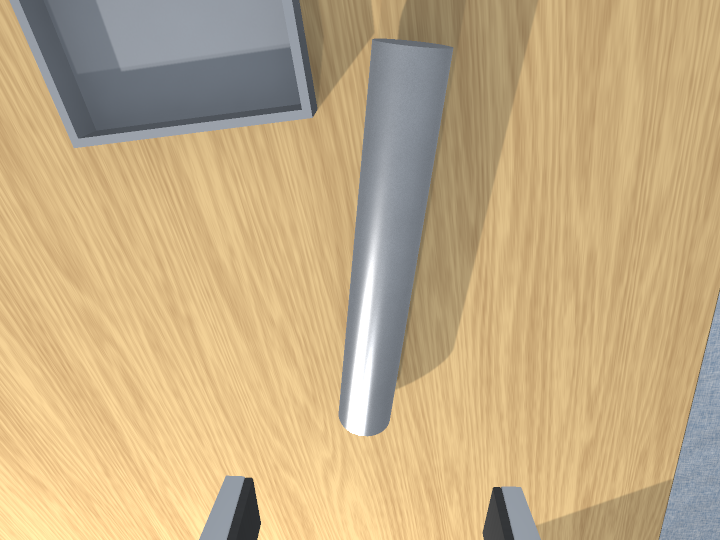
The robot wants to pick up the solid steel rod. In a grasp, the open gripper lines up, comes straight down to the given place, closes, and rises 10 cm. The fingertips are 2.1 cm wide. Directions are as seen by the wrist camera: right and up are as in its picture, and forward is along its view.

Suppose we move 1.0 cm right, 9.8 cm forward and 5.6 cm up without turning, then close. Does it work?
No.

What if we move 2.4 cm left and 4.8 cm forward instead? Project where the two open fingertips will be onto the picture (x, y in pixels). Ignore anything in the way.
(223, 437) and (388, 442)

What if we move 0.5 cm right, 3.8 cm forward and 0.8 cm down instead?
(295, 469) and (471, 476)

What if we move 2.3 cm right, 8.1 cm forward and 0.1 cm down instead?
(349, 412) and (489, 417)

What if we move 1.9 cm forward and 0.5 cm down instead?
(270, 487) and (470, 495)

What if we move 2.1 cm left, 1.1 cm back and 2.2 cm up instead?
(164, 436) and (413, 445)

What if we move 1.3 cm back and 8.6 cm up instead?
(245, 181) and (502, 185)

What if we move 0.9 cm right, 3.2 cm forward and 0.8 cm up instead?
(303, 432) and (487, 438)
